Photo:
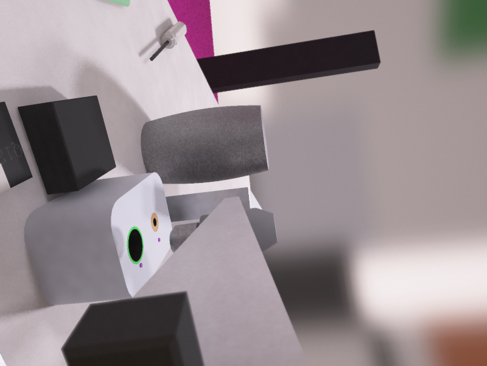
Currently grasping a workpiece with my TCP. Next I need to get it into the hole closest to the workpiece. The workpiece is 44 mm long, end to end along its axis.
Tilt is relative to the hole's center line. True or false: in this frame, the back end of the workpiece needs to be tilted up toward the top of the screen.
False
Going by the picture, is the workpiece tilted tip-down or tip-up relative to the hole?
tip-down
